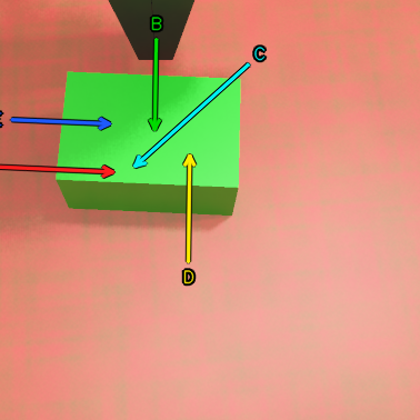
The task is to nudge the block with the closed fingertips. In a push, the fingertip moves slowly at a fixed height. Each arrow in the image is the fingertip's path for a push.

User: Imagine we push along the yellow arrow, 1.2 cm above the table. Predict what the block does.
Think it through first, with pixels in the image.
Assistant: The push goes from [188, 261] to [189, 155].
In the image, it goes mostly up.
The center of mass is at [152, 145].
The push's line passes right of the center of mass.
Pushing up, right of the center of mass, turns it counterclockwise.
Answer: It slides, and turns counterclockwise by about 25° (seen from above).
